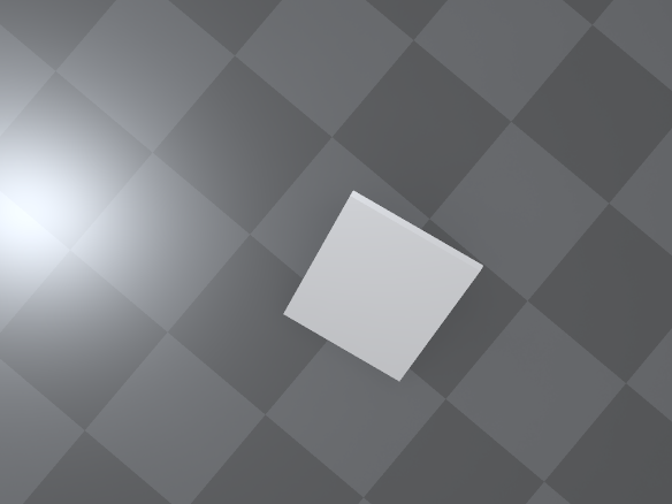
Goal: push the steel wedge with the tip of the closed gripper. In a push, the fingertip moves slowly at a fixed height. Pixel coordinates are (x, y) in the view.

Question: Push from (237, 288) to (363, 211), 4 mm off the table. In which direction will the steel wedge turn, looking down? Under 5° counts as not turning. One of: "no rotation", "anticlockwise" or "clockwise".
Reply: clockwise
